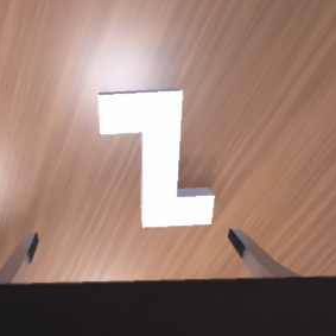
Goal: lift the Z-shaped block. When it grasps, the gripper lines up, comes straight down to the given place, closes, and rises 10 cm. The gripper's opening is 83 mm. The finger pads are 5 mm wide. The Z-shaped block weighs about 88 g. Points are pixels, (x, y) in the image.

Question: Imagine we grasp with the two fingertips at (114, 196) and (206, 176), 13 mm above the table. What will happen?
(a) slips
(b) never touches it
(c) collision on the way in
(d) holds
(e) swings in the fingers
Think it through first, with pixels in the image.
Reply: Way in: clear.
The fingers overlap it by 4 mm from their tips.
Width at the pads: 30 mm
Once gripped, the pads press on it about 10° from head-on.
Weight: about 88 g
Center of mass: (158, 162), 21 mm horizontally from the middle of where it's gripped
The pads can hold that.
Answer: d
